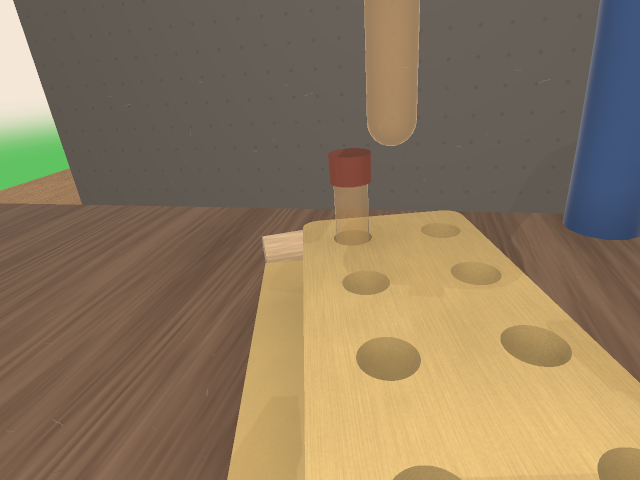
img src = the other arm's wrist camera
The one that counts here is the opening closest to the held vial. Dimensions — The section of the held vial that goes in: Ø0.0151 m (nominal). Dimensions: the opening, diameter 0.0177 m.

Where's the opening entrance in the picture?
[365, 282]

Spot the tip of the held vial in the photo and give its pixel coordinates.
[391, 145]

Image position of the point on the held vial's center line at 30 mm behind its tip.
[391, 38]

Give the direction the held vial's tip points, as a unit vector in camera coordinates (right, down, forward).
[0.07, 0.91, 0.41]

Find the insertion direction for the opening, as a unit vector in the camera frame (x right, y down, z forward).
[0.07, 0.91, 0.41]

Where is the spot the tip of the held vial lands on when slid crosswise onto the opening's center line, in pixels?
[362, 146]

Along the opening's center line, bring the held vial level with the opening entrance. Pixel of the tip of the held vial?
[391, 282]

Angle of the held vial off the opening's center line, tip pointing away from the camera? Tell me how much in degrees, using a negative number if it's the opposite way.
0
